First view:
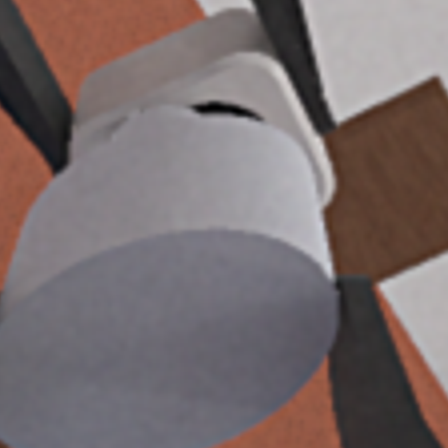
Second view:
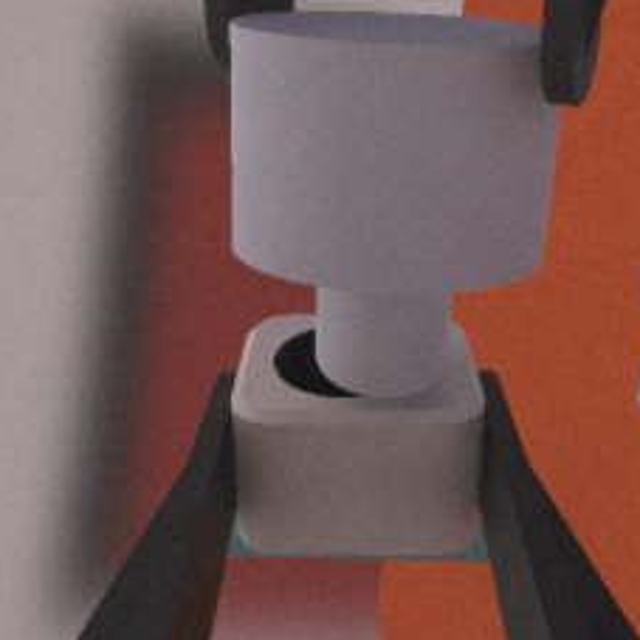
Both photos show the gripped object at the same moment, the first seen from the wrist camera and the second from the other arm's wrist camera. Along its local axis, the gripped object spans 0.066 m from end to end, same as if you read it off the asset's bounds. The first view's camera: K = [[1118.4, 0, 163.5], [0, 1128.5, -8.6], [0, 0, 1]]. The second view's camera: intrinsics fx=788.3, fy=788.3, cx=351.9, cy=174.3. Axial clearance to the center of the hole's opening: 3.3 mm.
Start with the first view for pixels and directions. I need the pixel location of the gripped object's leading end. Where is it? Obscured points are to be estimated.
[168, 161]
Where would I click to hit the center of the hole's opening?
[215, 165]
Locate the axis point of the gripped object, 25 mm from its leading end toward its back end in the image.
[164, 220]
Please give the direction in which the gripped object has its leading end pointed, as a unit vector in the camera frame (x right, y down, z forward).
[0.04, -0.29, 0.96]
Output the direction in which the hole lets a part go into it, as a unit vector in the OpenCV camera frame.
[-0.01, -0.29, 0.96]
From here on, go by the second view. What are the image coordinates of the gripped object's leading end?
[380, 360]
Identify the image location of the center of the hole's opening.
[342, 358]
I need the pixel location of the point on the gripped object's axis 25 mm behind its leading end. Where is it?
[387, 245]
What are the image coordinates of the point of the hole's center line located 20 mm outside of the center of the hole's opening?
[341, 270]
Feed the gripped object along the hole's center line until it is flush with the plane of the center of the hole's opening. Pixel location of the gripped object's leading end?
[380, 375]
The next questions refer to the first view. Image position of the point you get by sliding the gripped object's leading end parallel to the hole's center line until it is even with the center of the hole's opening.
[168, 154]
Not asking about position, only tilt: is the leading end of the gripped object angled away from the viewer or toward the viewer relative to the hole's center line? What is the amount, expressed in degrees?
0°
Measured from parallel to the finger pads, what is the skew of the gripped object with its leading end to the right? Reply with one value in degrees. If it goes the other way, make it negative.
3
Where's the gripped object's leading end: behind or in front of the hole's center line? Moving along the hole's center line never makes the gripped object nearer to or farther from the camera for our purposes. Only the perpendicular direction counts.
In front
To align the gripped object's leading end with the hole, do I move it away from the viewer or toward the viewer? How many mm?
3 mm away
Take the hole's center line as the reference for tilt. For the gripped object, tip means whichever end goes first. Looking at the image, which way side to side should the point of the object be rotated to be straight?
Left
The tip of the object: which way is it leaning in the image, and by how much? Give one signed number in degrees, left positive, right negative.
-3°
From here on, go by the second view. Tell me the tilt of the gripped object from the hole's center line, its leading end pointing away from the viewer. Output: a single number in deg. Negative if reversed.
1
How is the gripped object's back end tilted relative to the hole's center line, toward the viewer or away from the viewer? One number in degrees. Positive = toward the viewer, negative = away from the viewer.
1
